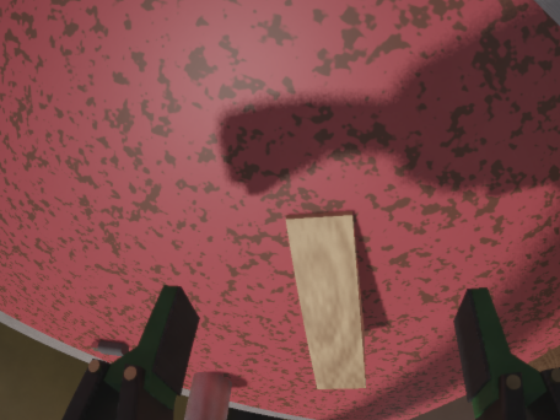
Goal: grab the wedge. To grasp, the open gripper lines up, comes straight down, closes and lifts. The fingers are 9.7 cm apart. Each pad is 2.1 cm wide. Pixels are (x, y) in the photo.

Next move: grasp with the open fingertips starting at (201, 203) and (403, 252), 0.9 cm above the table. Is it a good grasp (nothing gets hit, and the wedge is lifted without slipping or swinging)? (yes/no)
no
